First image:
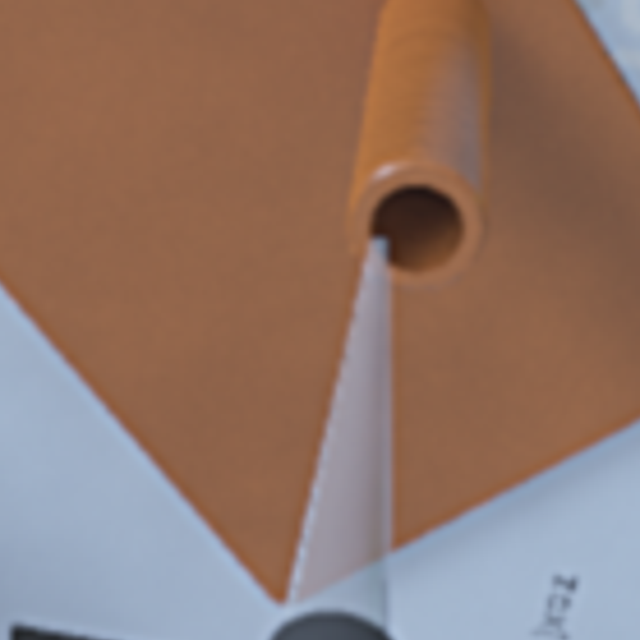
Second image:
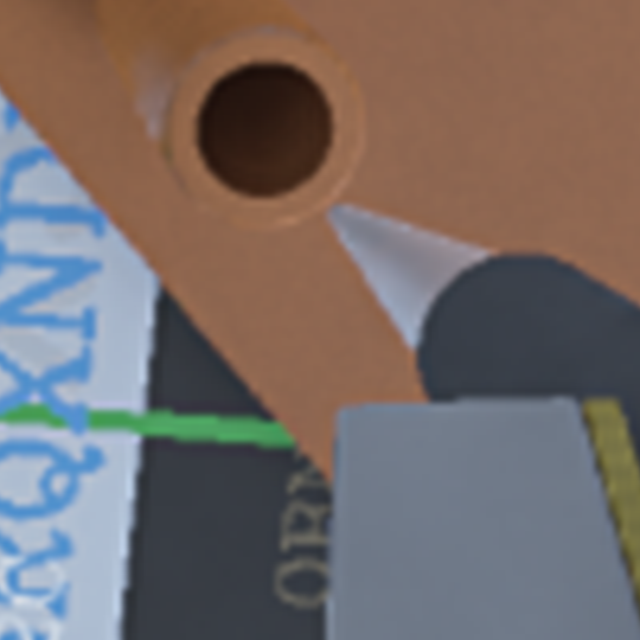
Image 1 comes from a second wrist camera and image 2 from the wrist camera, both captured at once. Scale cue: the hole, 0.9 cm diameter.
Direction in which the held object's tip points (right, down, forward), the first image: [0.08, -0.67, 0.73]

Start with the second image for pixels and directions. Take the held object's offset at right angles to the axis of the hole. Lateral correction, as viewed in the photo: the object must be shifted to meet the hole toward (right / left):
Left

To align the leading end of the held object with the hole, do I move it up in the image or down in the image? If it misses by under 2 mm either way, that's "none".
Up

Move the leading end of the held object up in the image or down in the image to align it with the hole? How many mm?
Up, 3 mm
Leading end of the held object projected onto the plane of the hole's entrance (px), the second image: (312, 179)
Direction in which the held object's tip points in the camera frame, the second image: [-0.03, -0.21, 0.98]
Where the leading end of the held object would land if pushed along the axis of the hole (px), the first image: (385, 192)

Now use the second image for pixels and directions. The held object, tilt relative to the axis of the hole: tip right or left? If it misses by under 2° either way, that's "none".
none

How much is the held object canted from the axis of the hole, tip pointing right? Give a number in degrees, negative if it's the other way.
0
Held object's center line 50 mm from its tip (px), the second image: (502, 341)
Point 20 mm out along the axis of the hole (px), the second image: (309, 191)
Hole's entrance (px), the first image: (416, 229)
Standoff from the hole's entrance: 11 mm
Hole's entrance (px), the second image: (264, 129)
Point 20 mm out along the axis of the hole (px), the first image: (407, 329)

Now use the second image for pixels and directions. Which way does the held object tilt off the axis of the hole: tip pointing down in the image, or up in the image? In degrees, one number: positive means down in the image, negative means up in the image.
5
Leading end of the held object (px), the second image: (340, 215)
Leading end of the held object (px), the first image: (379, 245)
